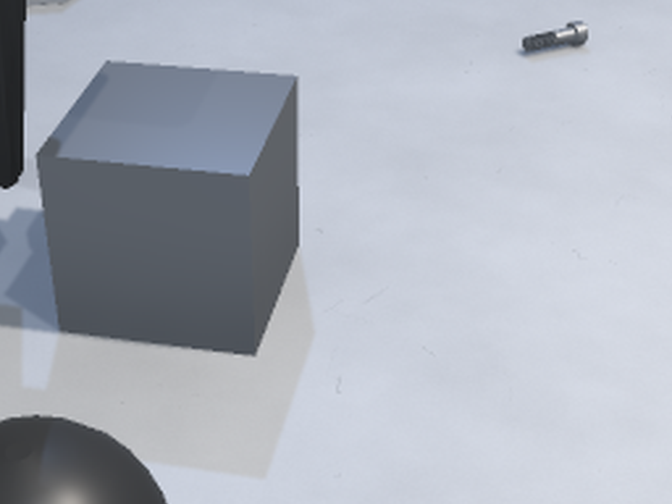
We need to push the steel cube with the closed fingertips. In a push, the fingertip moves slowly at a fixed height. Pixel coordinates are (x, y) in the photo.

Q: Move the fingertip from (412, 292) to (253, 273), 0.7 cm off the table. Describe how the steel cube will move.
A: It slides along with almost no turn.
